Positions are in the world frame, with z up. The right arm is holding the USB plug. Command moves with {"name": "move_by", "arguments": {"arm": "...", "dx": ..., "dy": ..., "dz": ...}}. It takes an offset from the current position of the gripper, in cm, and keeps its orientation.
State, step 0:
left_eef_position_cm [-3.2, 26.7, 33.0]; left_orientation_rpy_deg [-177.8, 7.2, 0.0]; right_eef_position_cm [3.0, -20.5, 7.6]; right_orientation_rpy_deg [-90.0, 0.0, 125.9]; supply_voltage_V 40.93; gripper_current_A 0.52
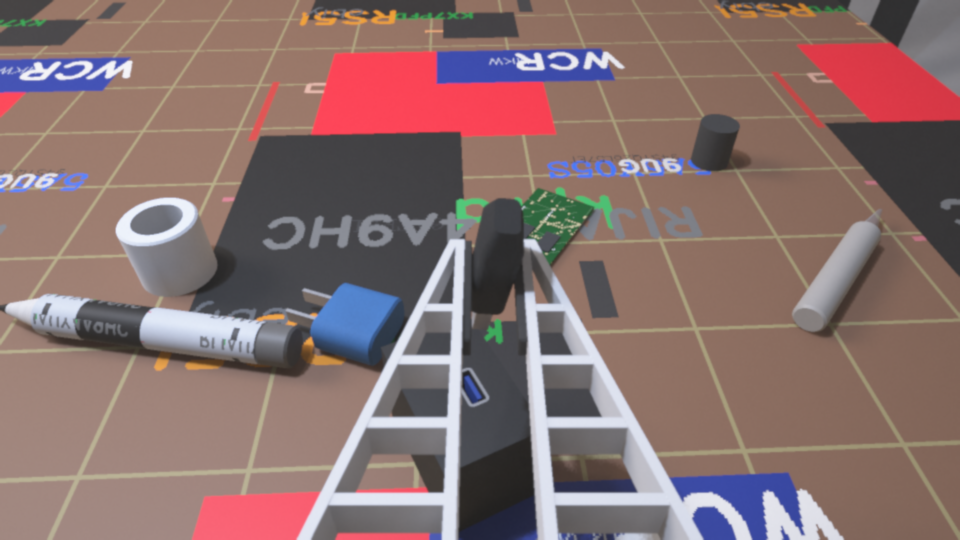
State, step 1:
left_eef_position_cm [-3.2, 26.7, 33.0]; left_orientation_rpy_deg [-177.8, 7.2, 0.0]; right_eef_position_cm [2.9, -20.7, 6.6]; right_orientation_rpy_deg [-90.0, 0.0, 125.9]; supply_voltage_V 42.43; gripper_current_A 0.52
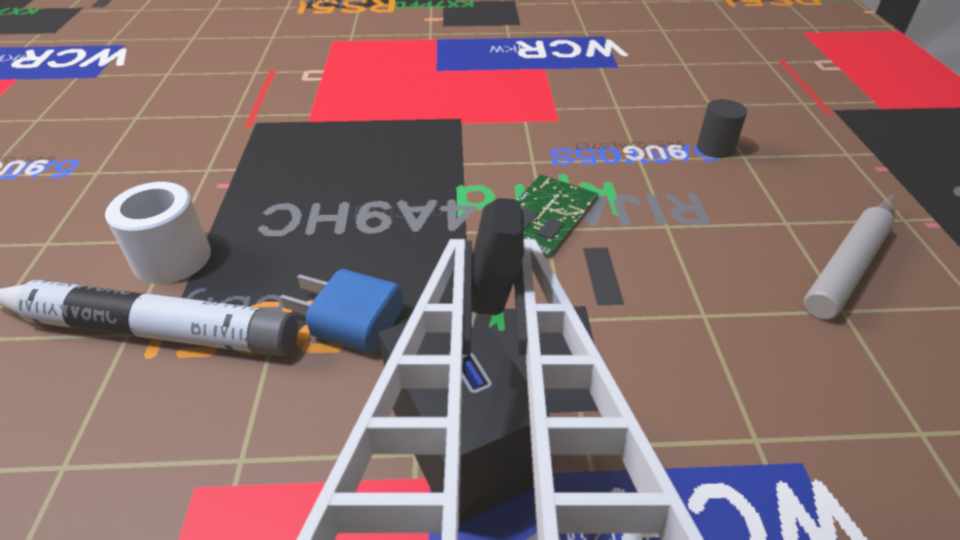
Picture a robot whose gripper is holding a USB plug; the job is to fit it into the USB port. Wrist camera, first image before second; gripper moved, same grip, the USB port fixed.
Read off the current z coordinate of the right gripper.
6.6

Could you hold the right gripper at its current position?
{"name": "move_by", "arguments": {"arm": "right", "dx": 0.0, "dy": 0.0, "dz": 0.0}}

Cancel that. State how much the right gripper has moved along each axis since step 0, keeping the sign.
[-0.1, -0.2, -1.0]
